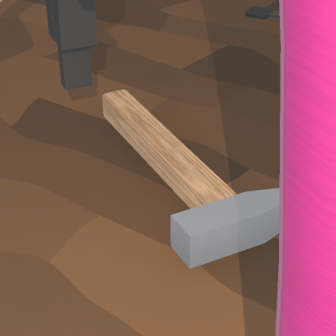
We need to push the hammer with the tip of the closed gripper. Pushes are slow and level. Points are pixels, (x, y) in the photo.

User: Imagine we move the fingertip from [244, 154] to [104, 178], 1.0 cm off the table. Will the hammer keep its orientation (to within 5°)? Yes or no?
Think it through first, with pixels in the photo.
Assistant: In the photo, it goes mostly left.
The center of mass is at [224, 214].
The push's line passes above the center of mass.
Pushing left, above the center of mass, turns it counterclockwise.
Answer: No
